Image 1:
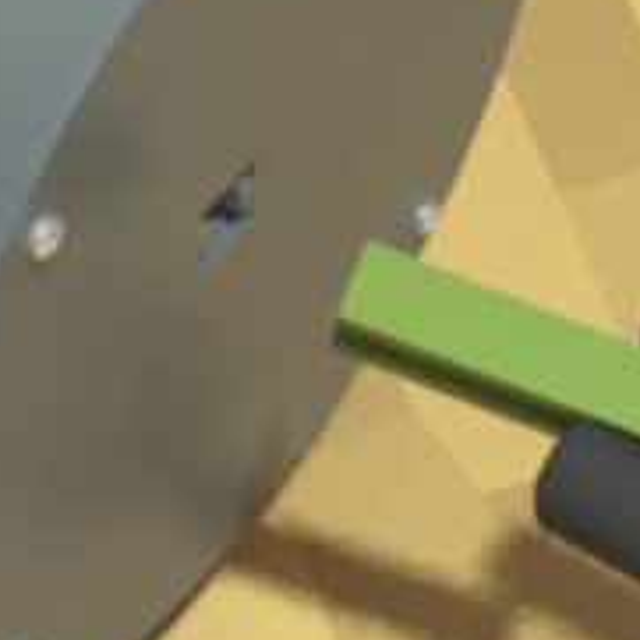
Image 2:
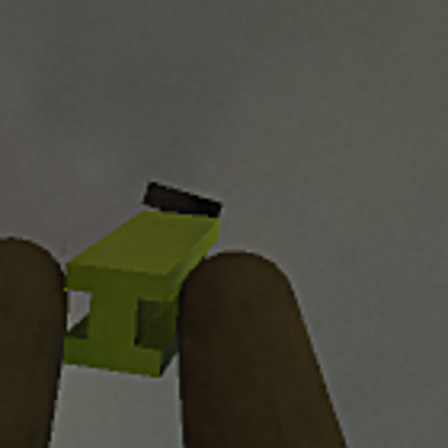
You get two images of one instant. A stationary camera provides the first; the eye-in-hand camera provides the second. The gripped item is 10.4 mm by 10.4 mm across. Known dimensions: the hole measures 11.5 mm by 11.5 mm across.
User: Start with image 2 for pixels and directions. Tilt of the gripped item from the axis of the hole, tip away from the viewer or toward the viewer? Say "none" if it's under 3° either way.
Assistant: away

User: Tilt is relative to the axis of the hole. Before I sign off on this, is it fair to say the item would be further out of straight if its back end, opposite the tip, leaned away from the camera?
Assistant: No

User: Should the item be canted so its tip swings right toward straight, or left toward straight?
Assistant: Left

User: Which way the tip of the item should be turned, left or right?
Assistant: It should be turned to the left.

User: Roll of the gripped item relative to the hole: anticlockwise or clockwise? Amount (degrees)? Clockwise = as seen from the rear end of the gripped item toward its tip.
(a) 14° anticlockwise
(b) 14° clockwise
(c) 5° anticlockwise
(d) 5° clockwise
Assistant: a

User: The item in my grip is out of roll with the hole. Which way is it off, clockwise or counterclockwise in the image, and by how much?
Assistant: Counterclockwise, by 14°.

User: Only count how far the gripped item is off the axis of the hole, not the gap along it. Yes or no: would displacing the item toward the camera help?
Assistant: No
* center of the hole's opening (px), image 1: [226, 218]
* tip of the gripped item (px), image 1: [348, 294]
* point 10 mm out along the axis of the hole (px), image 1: [295, 257]
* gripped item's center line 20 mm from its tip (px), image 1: [506, 356]
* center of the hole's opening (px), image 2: [174, 227]
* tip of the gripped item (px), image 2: [179, 252]
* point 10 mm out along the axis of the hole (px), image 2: [176, 250]
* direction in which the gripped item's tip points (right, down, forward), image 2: [0.30, 0.01, 0.95]
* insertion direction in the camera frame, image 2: [0.10, -0.17, 0.98]
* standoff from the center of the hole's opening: 17 mm
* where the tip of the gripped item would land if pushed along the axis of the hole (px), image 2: [175, 211]
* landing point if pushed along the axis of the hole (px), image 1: [228, 228]

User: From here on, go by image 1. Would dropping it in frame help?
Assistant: No

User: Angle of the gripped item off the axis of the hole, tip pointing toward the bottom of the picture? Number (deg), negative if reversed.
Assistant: +7
